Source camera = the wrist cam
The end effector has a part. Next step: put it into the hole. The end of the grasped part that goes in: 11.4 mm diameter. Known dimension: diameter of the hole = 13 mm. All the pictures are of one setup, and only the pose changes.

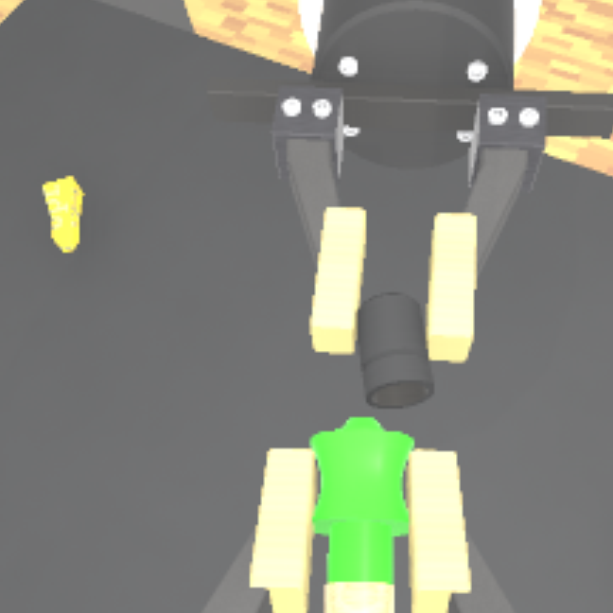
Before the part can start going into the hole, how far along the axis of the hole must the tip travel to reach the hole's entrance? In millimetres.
5.8 mm

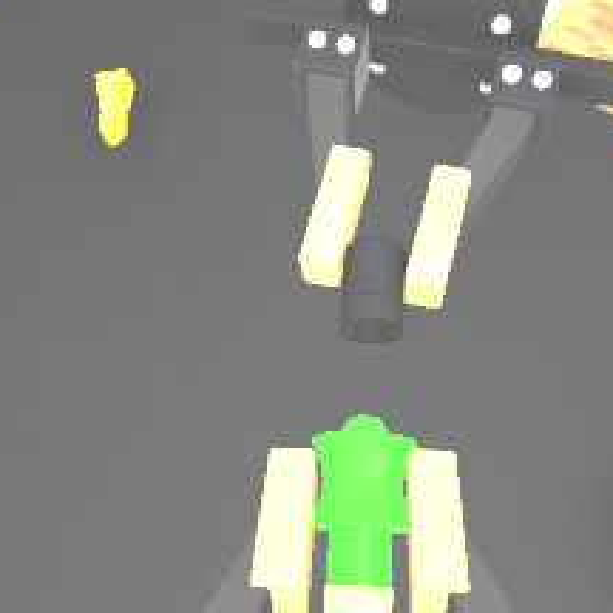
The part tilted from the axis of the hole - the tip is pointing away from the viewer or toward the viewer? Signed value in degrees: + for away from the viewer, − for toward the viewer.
0
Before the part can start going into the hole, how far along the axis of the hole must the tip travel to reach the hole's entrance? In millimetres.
27.1 mm

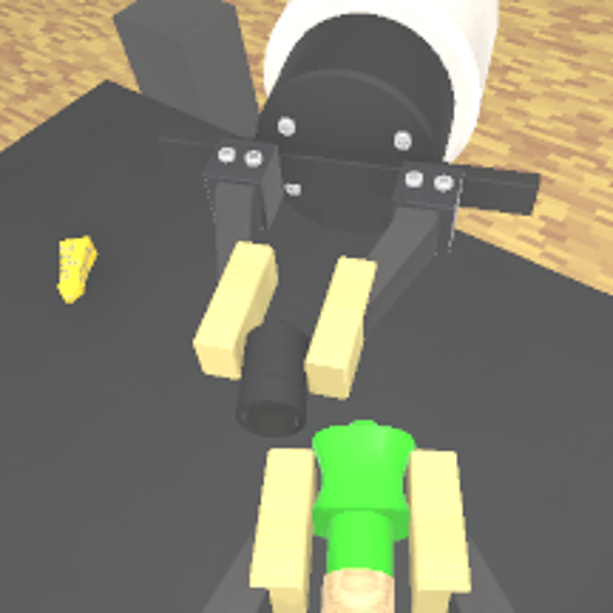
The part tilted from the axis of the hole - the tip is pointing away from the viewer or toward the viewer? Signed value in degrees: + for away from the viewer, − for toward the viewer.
1
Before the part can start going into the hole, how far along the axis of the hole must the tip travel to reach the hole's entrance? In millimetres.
0.2 mm

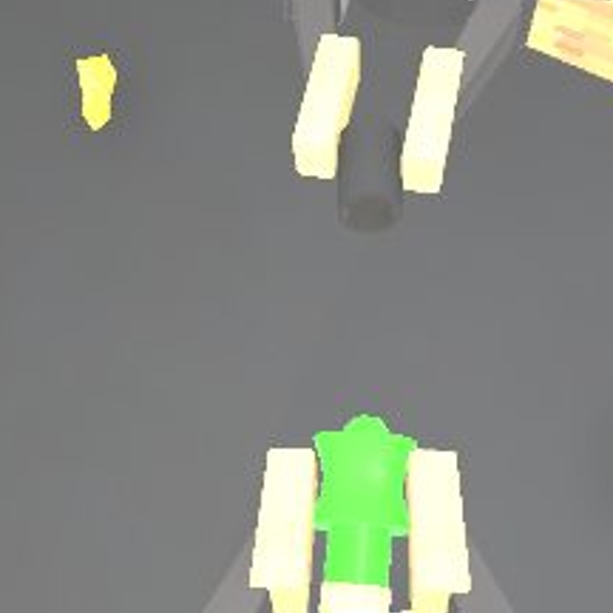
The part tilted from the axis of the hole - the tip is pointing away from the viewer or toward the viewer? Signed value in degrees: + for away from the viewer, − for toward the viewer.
-1
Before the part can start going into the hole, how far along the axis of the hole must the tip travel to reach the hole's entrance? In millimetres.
53.5 mm

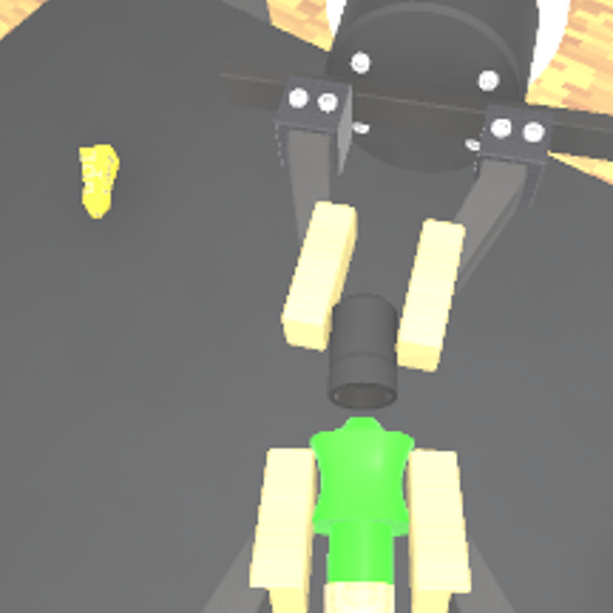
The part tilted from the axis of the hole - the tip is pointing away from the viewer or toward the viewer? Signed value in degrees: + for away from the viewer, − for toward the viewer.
0
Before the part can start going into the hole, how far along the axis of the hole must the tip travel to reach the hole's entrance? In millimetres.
6.4 mm

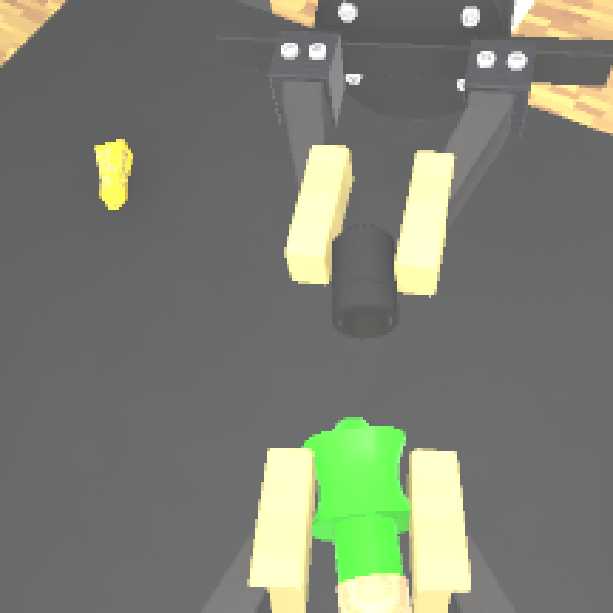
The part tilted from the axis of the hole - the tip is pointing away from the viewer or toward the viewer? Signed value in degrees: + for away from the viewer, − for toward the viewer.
5
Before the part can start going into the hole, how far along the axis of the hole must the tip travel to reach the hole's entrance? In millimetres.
26.7 mm

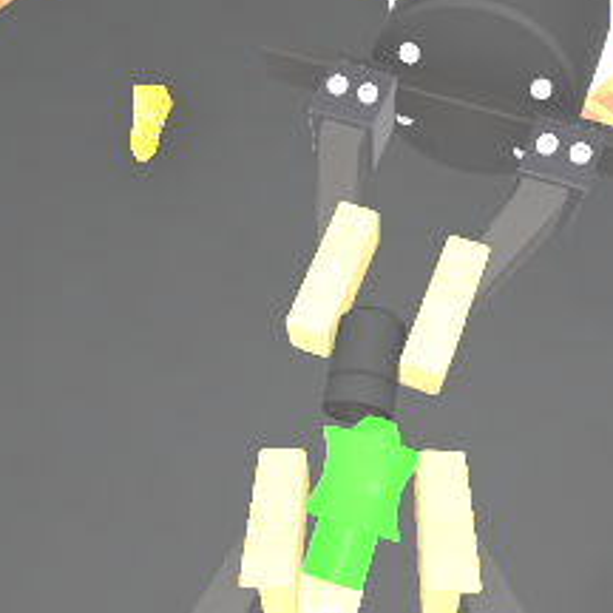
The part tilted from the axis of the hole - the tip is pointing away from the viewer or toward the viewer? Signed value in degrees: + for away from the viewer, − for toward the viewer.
-8
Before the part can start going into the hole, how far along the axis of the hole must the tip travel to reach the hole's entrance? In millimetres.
0.8 mm

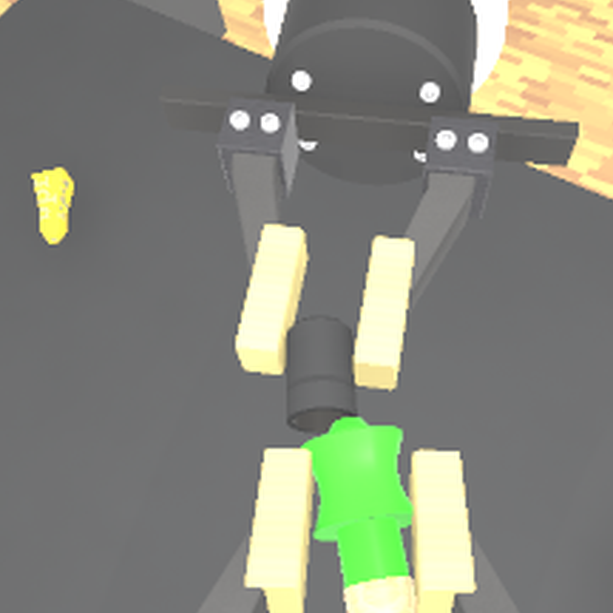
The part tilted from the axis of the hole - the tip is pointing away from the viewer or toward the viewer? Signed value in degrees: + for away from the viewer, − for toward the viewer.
0
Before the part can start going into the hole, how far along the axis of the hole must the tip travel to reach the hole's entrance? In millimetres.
0.6 mm
